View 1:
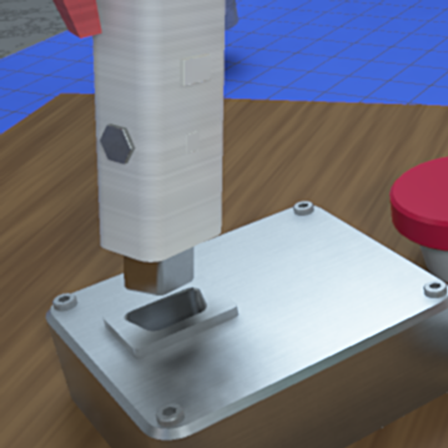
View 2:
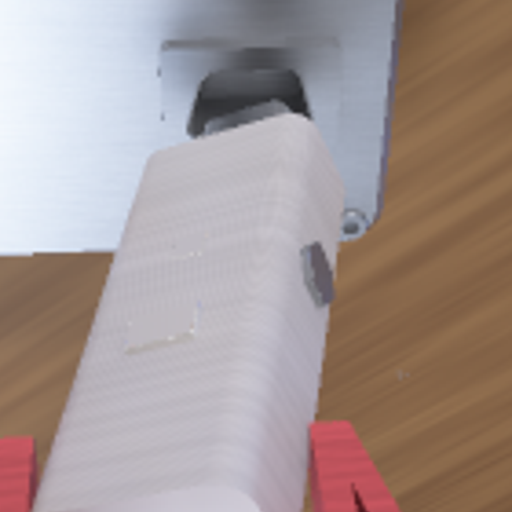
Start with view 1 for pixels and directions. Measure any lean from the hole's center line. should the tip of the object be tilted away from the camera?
yes

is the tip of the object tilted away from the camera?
no

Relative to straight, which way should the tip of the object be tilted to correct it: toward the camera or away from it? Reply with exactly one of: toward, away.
away

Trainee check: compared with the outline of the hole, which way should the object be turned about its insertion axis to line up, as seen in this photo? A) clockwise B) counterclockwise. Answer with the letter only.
A

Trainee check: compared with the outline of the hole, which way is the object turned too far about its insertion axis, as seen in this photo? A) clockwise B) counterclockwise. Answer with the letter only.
B

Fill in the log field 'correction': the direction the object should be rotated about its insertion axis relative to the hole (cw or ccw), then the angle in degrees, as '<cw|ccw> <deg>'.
cw 24.5

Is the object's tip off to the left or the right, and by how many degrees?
The left, 11.3°
